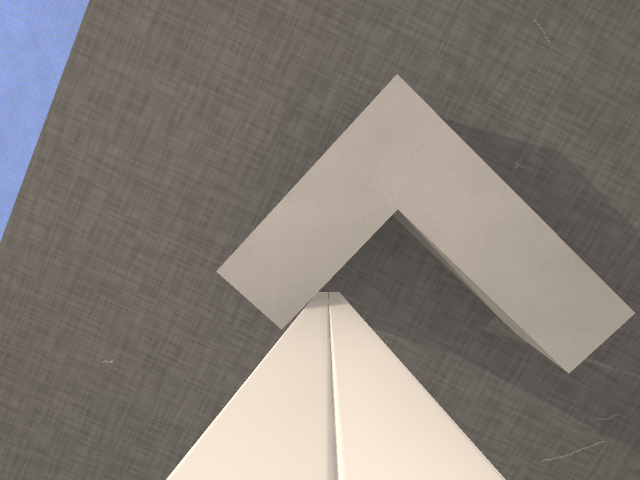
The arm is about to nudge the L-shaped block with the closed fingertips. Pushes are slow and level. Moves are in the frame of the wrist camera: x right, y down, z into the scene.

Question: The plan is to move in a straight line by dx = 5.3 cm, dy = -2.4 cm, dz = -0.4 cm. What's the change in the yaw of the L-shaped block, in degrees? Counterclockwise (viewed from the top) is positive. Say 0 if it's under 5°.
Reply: 15

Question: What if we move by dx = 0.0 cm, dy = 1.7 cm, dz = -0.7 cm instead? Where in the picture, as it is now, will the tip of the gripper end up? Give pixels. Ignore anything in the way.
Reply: (328, 344)
